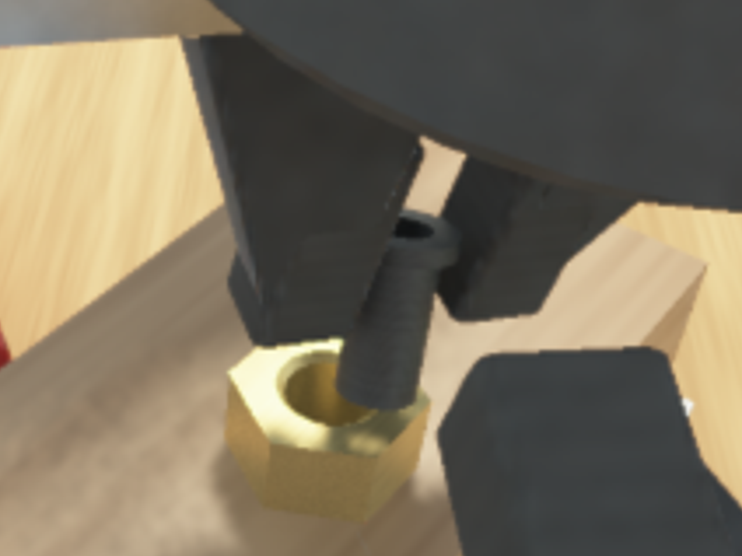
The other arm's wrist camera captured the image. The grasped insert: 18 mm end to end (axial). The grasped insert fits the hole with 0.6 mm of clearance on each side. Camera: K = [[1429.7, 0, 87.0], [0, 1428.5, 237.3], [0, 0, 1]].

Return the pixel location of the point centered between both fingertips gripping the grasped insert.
(384,297)
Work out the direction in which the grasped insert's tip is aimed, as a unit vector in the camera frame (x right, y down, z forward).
[-0.08, 0.92, 0.38]
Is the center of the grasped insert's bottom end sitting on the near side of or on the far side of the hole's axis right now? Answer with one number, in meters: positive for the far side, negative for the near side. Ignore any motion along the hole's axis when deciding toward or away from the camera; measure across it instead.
-0.0025
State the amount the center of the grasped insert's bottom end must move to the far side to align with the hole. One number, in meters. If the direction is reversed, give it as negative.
0.0025
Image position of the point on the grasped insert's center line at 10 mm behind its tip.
(390,302)
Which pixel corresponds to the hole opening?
(329,387)
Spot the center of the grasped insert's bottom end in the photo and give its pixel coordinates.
(375,390)
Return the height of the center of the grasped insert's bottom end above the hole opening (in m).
0.0032 m
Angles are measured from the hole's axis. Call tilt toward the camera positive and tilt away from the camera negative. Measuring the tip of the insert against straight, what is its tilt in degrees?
+17°
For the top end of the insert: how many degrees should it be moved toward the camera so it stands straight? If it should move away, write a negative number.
+17°
